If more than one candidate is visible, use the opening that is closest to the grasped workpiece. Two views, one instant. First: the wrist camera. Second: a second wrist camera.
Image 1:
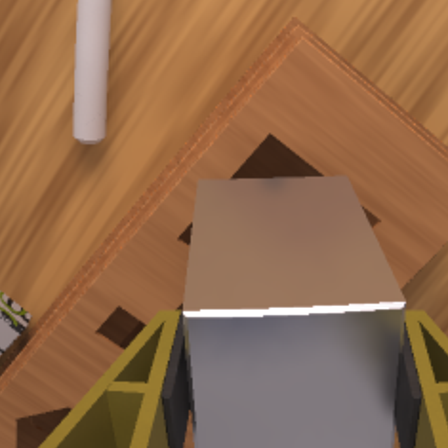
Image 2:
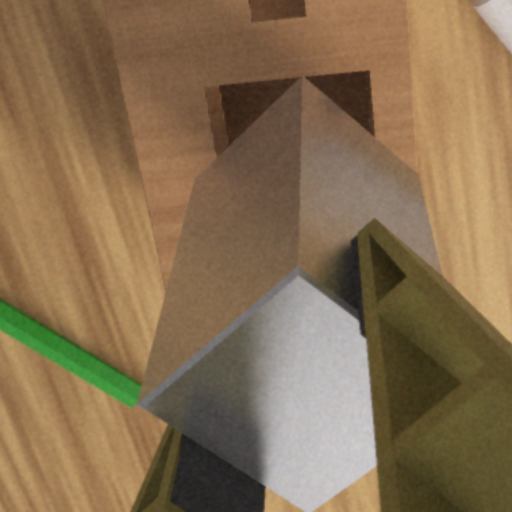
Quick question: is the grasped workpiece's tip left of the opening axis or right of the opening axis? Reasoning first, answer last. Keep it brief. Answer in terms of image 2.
Leading end at (306, 175), opening at (295, 151)
Gap along the axis ≈ 12.4 mm
Pushed straight in, it lands at (305, 151)
Its miss has a component of 10.0 px right
Scale that way ≈ 3.77 px/mm
Offset = 10.0 / 3.77 = 2.7 mm
So: Right
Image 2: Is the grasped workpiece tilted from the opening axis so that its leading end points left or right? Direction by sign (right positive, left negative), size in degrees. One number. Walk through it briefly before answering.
Leading end at (306, 175)
50 mm back along its center line: (304, 318)
If it were straight, that would be at (307, 311)
The difference has a component of 2.6 px left
At about 5.3 px/mm, that's 2.6 / 5.3 = 0.5 mm
Its rear end leans asin(0.5 / 50) = 1° that way, so its leading end points right
So: 1
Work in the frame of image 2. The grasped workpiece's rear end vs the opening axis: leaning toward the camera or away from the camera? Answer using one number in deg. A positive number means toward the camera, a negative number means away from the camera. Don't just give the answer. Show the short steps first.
If it were straight, the grasped workpiece would be seen about 30° from end-on
It's seen about 32° from end-on
Its rear end leans 32 - 30 = 2° away from the camera, so its leading end points toward the camera
So: -2
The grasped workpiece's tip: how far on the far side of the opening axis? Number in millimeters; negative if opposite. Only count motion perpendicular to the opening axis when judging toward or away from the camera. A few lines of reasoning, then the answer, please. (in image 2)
Image 2: leading end at (306, 175), opening at (295, 151)
Image 1: leading end at (273, 244), opening at (279, 231)
Let g be the gap along the axis, d the offset away from image 2's camera, and s the offset to the right in image 2
s ≈ 2.6 mm
In image 2 it looks 5.8 mm out along the axis: 0.48 g + 0.88 d - 0.01 s = 5.8
In image 1 it looks 3.5 mm out along the axis: 0.42 g - 0.57 d - 0.7 s = 3.5
Solving: g = 12.4 mm, d = -0.2 mm
So: -0.2
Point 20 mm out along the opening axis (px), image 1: (281, 262)
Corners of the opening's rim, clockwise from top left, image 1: (270, 132), (381, 221), (287, 318), (176, 239)
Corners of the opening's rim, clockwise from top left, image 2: (203, 86), (369, 70), (381, 212), (227, 226)
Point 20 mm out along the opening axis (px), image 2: (295, 192)
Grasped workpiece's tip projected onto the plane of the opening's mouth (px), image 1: (272, 225)
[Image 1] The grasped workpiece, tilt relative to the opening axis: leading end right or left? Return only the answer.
Left
